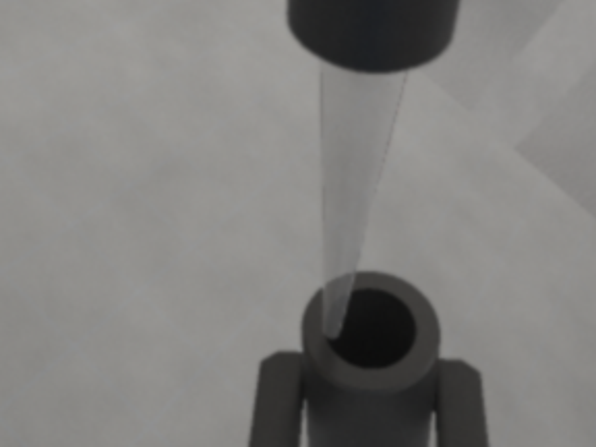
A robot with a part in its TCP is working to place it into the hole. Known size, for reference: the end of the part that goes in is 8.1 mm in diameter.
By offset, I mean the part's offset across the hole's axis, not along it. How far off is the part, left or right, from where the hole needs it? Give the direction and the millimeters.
4.2 mm left

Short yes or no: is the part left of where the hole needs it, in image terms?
Yes

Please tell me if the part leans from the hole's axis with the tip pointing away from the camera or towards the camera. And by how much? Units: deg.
Towards, 1.5°

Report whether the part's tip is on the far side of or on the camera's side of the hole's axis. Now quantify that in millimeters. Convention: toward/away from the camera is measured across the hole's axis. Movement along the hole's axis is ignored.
Camera's side, 1.1 mm

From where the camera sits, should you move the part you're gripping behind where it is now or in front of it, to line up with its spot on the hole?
Behind

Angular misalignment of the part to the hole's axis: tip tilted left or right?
Left

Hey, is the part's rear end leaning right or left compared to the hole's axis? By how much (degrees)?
Right, 4.8°
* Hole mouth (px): (370, 327)
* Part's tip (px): (331, 331)
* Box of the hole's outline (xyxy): [324, 288, 416, 369]
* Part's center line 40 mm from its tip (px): (367, 40)
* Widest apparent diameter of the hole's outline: 93 px
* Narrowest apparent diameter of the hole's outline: 81 px
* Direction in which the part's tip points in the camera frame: [-0.04, 0.80, 0.60]
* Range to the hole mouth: 10.4 cm

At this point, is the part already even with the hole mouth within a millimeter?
Yes
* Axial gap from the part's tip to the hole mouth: 0.6 mm
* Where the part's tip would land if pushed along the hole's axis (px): (331, 335)
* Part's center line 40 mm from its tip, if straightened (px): (325, 46)
